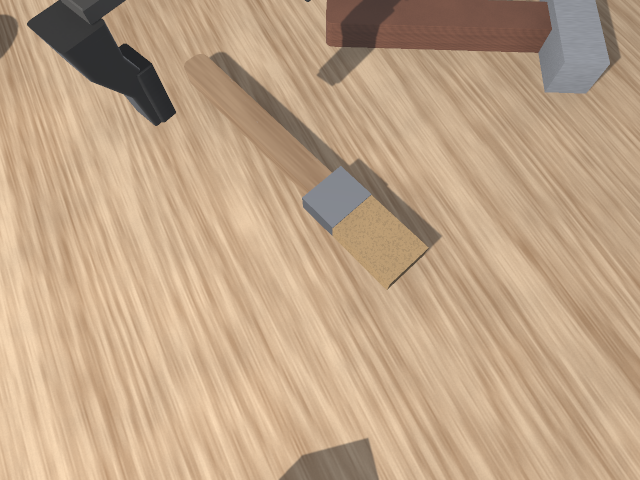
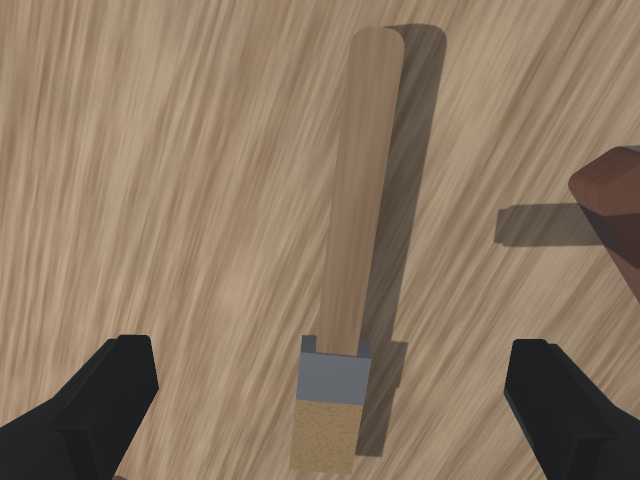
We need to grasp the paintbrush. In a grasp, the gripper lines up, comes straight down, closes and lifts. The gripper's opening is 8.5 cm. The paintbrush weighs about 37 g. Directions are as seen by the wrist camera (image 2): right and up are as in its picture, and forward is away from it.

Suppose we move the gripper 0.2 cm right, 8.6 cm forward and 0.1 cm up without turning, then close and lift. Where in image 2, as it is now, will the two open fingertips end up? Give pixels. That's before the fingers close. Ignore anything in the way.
(231, 306) and (428, 308)

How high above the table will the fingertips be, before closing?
0.6 cm

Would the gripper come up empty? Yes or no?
No

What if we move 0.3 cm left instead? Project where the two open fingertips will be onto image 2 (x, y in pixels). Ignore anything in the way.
(142, 364) and (494, 368)
